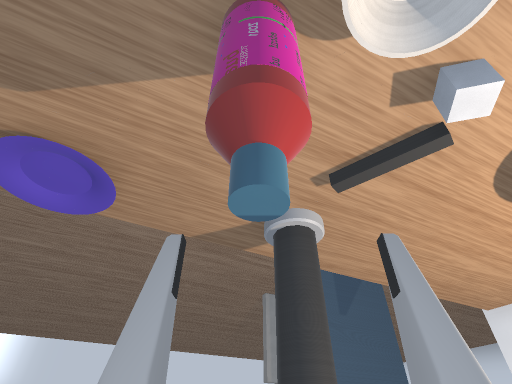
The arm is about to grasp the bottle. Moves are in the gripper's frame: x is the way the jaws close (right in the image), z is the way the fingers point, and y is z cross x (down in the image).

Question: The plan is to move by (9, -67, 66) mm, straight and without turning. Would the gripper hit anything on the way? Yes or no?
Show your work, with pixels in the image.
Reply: Path of the gripper's tip: (281, 237) to (303, 18)
Height above the table: 180 mm to 114 mm
Nothing is in the way.
Answer: No

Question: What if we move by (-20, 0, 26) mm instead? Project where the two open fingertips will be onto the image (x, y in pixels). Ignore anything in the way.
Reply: (154, 193) and (327, 192)

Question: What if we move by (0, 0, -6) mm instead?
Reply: (183, 250) and (382, 249)
